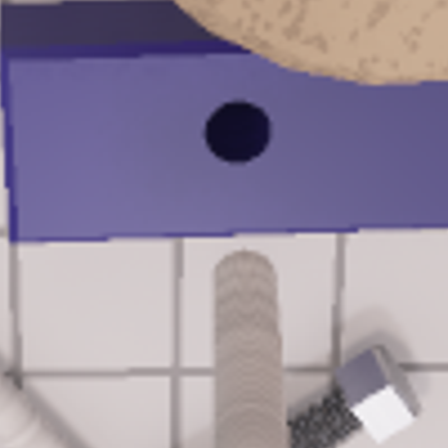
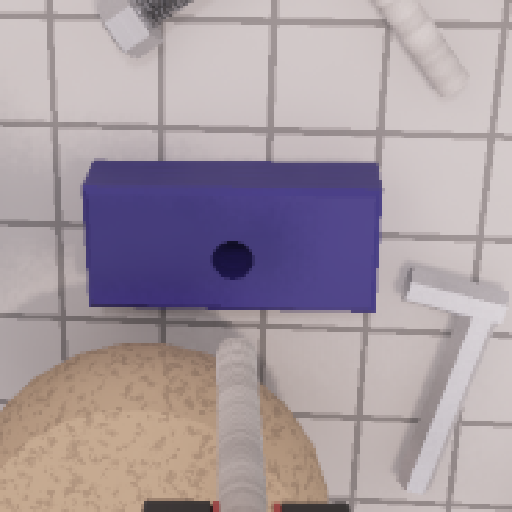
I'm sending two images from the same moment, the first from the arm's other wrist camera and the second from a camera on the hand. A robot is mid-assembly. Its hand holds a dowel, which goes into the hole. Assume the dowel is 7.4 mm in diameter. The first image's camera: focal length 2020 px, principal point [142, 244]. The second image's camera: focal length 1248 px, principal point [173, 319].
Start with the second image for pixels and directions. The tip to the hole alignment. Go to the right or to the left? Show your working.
Tip at [236, 354], hole at [232, 260]
Gap along the axis ≈ 43.1 mm
Pushed straight in, it lands at [245, 262]
Its miss has a component of 12.8 px to the right
Scale that way ≈ 4.64 px/mm
Offset = 12.8 / 4.64 = 2.8 mm
Answer: Left

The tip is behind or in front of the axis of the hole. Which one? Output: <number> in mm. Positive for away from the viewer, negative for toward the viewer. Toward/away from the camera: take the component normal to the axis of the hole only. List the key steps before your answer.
The second image: tip at [236, 354], hole at [232, 260]
The first image: tip at [244, 278], hole at [238, 132]
Let g be the gap along the axis, d the offset away from the second image's camera, and s the offset to the right in the second image
s ≈ 2.8 mm
In the second image it looks 17.3 mm out along the axis: 0.4 g + 0.92 d - 0.01 s = 17.3
In the first image it looks 16.4 mm out along the axis: 0.4 g - 0.88 d - 0.25 s = 16.4
Solving: g = 43.0 mm, d = 0.1 mm
Answer: 0.1

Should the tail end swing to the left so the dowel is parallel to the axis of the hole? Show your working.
Tip at [236, 354]
30 mm back along its center line: [239, 440]
If it were straight, that would be at [228, 440]
The difference has a component of 11.6 px to the right
At about 6.13 px/mm, that's 11.6 / 6.13 = 1.9 mm
Its tail end leans asin(1.9 / 30) = 4° that way, so its tip points to the left
Answer: Yes

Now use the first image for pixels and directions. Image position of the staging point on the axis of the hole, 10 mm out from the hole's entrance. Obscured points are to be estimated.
[244, 163]

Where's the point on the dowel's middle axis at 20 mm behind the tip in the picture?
[247, 366]

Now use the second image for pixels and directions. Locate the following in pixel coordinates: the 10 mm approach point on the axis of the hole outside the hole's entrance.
[230, 279]

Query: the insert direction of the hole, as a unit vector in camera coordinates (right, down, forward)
[0.09, -0.44, 0.89]

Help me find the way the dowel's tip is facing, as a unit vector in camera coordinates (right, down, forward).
[0.03, -0.44, 0.90]

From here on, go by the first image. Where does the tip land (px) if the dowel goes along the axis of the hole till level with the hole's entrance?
[217, 130]

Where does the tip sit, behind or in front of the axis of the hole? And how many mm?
In front, 0.9 mm

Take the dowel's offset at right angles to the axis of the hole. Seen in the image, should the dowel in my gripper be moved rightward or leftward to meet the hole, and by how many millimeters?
Rightward, 2.6 mm

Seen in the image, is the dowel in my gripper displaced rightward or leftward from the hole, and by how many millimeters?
Leftward, 2.6 mm
